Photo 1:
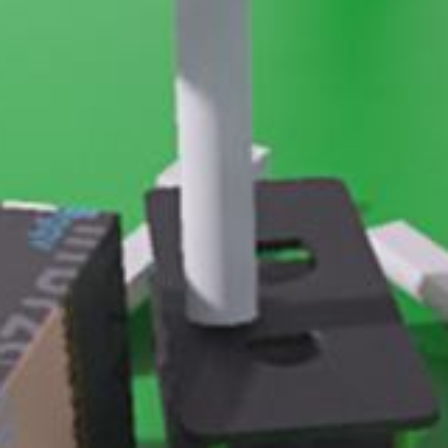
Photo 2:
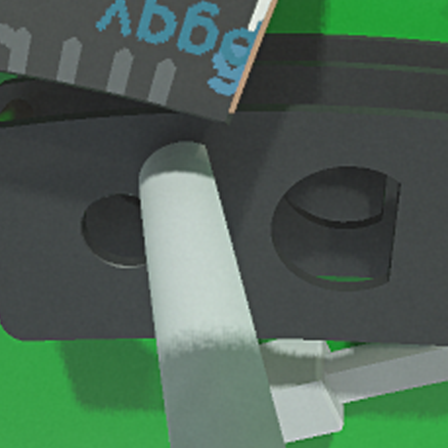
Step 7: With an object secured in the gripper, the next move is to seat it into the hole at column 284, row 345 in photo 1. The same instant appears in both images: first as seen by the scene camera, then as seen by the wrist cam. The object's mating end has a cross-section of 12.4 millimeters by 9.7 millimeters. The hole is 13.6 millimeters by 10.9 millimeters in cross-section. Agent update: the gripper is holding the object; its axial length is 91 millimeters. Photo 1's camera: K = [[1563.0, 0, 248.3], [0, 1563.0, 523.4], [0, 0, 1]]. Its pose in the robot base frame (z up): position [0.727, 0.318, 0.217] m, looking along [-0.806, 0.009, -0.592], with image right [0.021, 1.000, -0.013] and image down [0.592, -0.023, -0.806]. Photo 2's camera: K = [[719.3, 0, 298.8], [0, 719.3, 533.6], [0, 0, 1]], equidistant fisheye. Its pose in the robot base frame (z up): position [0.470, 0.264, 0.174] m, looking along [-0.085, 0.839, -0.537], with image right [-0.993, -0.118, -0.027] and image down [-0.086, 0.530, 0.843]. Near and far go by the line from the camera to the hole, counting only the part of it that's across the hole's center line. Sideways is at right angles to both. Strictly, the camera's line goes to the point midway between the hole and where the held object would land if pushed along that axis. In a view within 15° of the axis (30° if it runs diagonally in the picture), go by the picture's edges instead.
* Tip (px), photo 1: [221, 316]
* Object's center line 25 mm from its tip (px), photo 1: [216, 173]
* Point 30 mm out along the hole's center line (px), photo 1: [284, 183]
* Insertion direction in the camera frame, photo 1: [0.01, 0.81, 0.59]
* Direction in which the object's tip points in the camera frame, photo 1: [0.03, 0.92, 0.38]
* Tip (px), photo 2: [182, 178]
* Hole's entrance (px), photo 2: [124, 232]
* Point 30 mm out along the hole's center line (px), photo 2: [77, 367]
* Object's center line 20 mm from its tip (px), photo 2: [198, 257]
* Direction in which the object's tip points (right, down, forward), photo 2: [-0.21, -0.83, 0.51]
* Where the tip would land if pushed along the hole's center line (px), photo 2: [183, 175]
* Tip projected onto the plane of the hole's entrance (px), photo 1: [222, 321]
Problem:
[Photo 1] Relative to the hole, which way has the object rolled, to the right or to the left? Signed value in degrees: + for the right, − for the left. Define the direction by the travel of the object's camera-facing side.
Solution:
0.0
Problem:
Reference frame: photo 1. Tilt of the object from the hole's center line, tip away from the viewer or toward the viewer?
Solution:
Toward
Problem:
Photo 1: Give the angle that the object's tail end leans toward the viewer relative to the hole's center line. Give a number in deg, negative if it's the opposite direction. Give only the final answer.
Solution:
-13.9
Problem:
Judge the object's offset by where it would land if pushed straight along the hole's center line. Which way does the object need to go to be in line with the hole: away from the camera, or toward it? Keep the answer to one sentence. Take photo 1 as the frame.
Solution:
It needs to go toward the camera.
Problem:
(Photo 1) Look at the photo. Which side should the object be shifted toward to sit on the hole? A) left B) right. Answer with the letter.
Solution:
B
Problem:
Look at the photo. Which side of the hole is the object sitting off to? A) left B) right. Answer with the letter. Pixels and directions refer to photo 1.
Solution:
A
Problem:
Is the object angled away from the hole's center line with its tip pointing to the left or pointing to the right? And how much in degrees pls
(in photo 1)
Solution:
0.8° right
